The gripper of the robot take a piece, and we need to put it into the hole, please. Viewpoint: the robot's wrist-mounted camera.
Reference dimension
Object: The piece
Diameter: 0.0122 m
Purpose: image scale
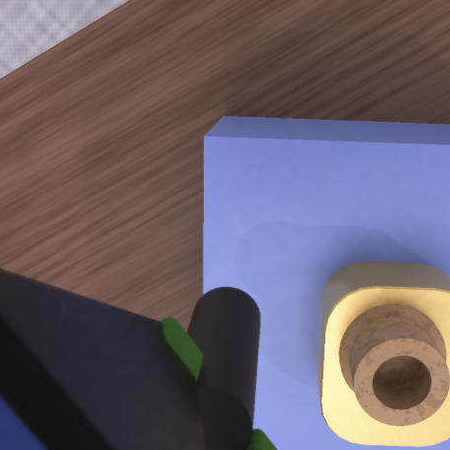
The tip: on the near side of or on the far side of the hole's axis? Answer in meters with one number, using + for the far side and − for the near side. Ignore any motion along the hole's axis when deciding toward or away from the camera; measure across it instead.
-0.0256

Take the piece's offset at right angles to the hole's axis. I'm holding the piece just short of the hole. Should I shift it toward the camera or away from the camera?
I should shift it away from the camera.

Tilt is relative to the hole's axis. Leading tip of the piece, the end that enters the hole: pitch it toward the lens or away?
Away

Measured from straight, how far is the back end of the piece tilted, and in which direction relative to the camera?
2°, away from the camera
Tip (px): (226, 318)
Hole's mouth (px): (401, 383)
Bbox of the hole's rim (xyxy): [372, 355, 431, 409]
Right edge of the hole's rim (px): (431, 379)
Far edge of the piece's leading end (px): (231, 349)
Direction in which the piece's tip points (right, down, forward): [0.00, -0.29, 0.96]

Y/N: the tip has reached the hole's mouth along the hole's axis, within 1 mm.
No
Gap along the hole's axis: 0.0176 m
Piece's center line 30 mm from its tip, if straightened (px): (210, 396)
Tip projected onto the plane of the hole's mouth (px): (233, 287)
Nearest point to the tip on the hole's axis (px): (417, 425)
